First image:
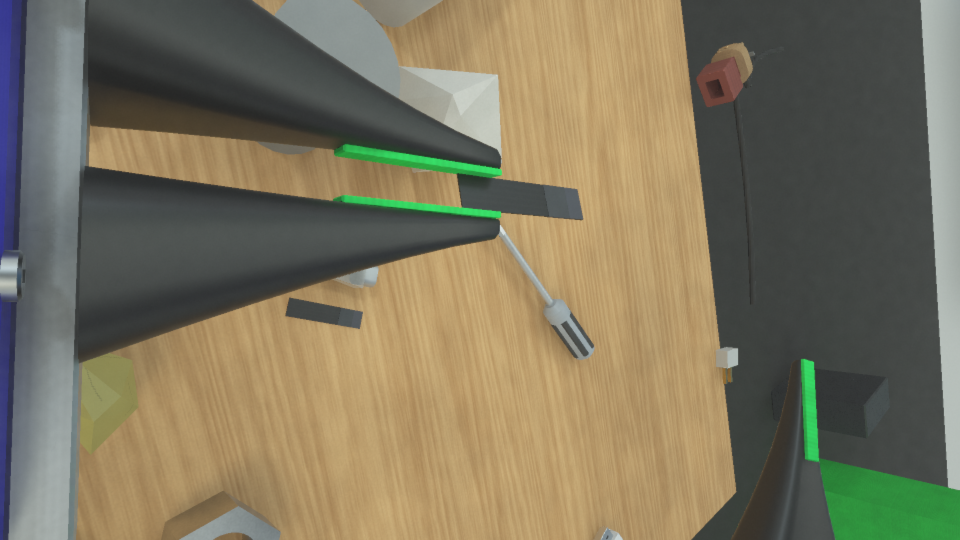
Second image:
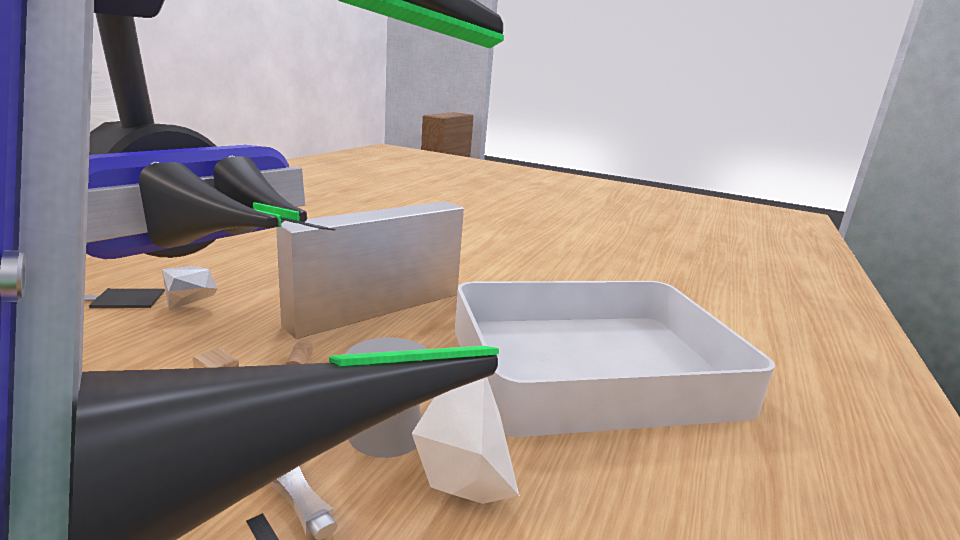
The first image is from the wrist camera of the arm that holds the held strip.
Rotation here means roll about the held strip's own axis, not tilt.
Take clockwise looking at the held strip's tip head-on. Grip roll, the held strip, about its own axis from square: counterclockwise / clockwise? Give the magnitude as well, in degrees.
Clockwise, 15°
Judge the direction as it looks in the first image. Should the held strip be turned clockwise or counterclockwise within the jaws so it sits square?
Clockwise
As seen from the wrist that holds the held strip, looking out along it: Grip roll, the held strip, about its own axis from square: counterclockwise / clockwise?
Counterclockwise
